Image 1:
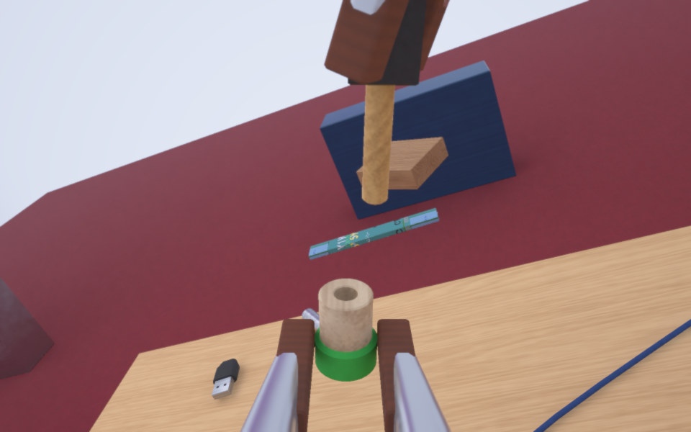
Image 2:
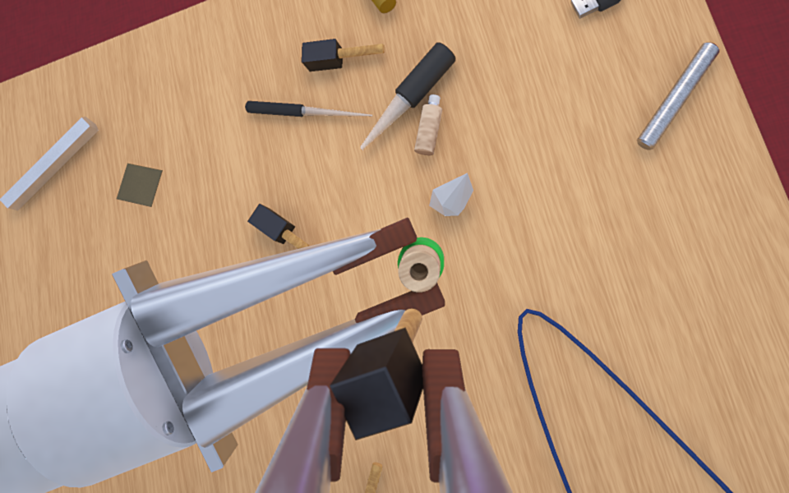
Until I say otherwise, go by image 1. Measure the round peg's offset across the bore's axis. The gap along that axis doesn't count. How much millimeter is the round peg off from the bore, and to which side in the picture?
6.9 mm to the right
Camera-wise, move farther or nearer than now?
Farther
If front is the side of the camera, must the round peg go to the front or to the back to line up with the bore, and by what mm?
To the back, 3.3 mm.
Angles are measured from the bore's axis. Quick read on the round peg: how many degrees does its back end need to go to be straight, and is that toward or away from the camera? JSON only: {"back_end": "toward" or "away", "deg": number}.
{"back_end": "away", "deg": 7}
